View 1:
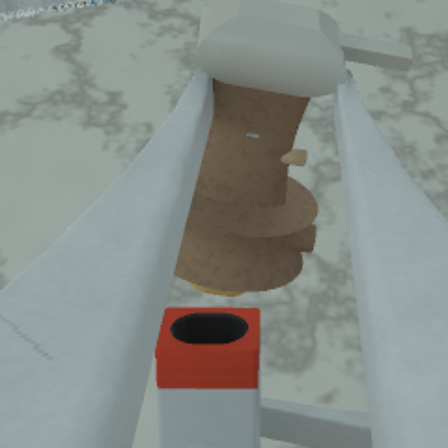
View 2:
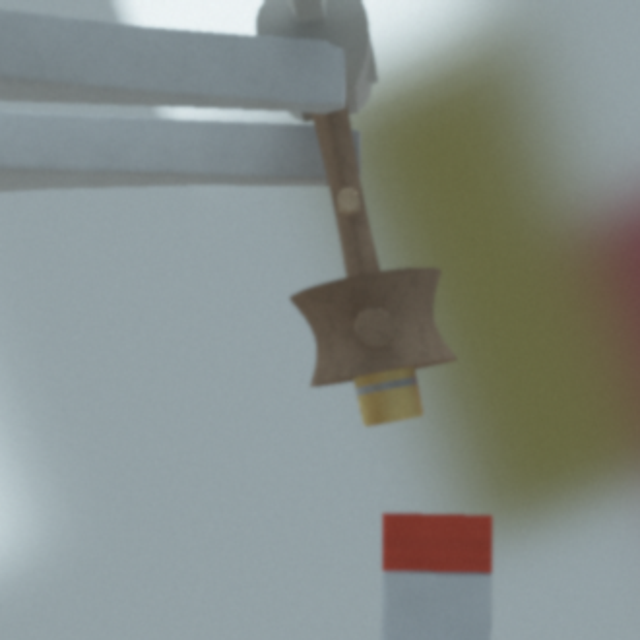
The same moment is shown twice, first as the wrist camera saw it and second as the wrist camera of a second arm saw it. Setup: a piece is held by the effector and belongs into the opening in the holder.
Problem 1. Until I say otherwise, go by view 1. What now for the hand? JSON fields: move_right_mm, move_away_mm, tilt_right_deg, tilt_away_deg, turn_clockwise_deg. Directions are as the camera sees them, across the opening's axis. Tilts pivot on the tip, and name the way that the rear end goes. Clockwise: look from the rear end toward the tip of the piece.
{"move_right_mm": -1.5, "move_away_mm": 5.5, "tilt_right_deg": -11, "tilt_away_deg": 13, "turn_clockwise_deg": 3}
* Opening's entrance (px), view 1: (209, 328)
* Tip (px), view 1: (218, 279)
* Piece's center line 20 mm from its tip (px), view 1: (244, 164)
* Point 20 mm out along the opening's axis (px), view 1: (206, 206)
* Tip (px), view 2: (393, 421)
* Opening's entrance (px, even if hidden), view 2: (438, 520)
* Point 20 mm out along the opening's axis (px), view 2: (441, 348)
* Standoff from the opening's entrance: 11.1 mm
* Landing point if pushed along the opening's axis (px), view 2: (393, 517)
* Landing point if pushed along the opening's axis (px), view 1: (219, 347)
